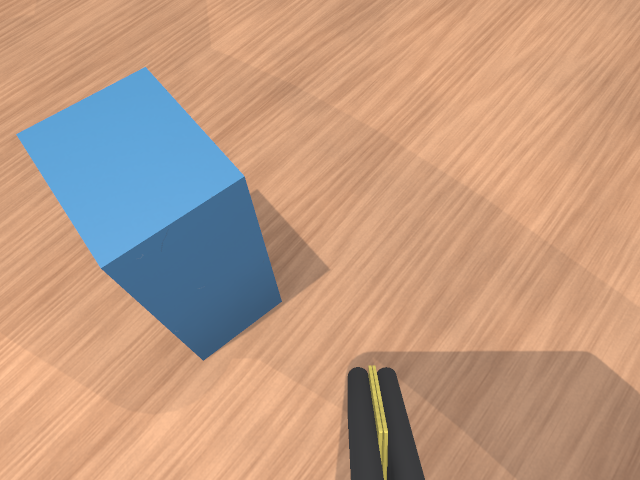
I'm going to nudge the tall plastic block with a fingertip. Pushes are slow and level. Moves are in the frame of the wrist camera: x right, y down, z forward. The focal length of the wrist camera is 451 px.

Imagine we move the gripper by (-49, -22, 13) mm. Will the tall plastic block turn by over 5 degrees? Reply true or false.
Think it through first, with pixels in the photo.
The push goes from (371, 393) to (203, 307).
In the photo, it goes mostly left.
The center of mass is at (178, 236). Projected to the push's height, it's at (204, 277).
The push's line passes below the center of mass.
Pushing left, below the center of mass, turns it clockwise.
Answer: true

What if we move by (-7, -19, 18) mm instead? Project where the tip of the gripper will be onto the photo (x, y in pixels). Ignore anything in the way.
(342, 312)
